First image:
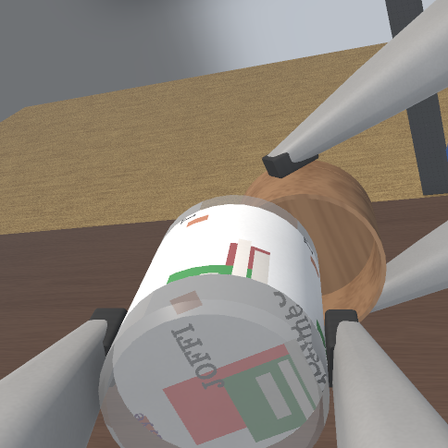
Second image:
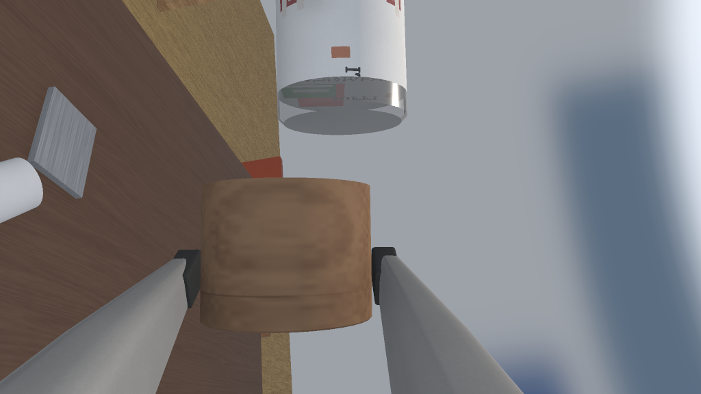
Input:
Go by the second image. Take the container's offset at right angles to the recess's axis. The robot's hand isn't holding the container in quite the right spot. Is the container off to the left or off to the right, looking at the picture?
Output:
It's off to the right.

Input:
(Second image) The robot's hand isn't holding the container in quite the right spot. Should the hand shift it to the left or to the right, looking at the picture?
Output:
It should shift it to the left.

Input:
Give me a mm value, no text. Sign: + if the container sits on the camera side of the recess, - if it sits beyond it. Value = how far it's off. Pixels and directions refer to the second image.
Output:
-11.7

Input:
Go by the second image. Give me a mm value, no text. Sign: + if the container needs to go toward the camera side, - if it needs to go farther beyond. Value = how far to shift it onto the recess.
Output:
11.7

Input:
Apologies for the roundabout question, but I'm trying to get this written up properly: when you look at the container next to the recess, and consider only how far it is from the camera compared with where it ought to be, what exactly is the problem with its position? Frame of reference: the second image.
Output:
It's too far from the camera
